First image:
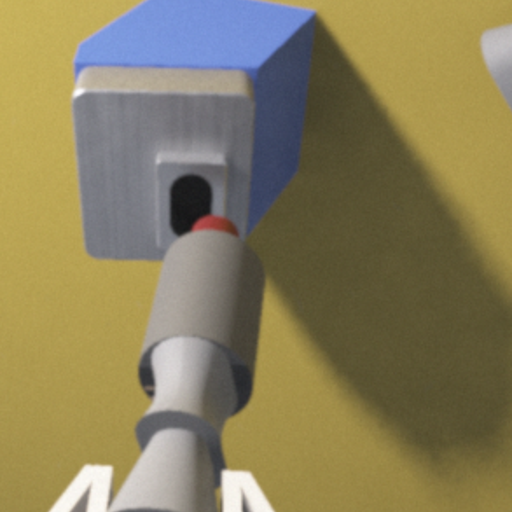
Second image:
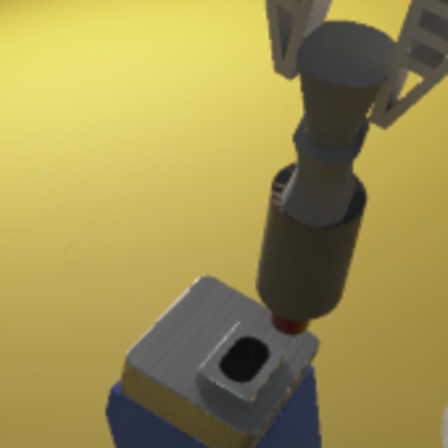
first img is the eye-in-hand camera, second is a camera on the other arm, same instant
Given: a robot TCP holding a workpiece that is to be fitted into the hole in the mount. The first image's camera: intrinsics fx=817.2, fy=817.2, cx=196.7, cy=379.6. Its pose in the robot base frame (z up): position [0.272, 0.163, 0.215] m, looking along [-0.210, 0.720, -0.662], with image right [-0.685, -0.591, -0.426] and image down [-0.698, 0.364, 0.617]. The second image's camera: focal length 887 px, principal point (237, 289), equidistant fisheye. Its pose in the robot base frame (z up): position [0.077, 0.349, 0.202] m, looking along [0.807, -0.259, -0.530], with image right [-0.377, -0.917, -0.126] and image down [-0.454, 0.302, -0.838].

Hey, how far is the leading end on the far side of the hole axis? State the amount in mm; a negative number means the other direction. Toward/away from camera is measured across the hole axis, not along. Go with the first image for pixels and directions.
-3.3
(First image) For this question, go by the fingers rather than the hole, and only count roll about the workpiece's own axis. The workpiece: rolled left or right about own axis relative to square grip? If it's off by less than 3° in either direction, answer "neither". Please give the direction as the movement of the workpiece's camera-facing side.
left
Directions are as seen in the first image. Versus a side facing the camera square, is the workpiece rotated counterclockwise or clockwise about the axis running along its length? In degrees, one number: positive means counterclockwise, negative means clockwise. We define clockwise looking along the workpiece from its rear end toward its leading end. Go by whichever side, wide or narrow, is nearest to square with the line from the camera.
16.8
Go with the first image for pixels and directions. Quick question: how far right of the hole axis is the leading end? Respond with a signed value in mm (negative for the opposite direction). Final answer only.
6.7
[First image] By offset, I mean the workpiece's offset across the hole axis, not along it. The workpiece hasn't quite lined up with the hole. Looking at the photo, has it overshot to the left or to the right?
It has overshot to the right.
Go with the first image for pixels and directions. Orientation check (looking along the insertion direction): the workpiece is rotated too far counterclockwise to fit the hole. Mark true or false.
True
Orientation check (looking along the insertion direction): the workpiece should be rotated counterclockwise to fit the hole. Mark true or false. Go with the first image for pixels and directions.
False
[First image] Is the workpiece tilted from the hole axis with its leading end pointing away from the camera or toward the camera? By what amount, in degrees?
5.5° toward
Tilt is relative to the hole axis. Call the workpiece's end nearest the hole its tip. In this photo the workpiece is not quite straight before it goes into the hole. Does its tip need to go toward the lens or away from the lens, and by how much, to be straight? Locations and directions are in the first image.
Away from the lens, 5.5°
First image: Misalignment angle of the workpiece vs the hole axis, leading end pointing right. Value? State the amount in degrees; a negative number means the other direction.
6.4
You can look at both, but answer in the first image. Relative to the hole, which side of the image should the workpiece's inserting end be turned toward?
Left
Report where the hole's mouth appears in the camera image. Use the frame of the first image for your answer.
(190, 208)
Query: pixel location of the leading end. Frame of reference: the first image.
(219, 247)
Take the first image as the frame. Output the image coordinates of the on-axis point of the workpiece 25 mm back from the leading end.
(204, 327)
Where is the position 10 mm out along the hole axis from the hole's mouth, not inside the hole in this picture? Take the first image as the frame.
(189, 231)
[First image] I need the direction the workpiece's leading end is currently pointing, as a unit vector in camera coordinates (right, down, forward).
[0.13, -0.75, 0.65]
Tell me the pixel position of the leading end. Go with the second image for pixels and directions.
(294, 311)
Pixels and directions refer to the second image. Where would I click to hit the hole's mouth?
(245, 359)
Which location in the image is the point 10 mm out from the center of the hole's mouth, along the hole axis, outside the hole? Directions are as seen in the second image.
(254, 334)
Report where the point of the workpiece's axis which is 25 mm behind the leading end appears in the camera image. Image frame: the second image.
(309, 238)
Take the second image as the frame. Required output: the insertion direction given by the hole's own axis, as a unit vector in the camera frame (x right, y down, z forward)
[-0.24, 0.70, 0.67]
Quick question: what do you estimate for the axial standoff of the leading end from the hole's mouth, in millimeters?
21.0
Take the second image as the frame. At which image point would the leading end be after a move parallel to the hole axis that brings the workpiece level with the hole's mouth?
(271, 364)
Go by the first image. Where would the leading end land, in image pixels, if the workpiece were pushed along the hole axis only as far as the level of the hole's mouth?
(219, 196)
